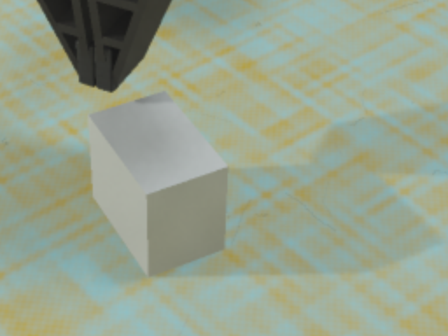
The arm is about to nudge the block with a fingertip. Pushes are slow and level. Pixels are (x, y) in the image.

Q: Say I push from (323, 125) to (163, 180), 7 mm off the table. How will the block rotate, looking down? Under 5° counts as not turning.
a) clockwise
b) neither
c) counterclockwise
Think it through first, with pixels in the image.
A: In the image, it goes mostly left.
The center of mass is at (156, 182). Projected to the push's height, it's at (157, 205).
The push's line passes above the center of mass.
Pushing left, above the center of mass, turns it counterclockwise.
Answer: c
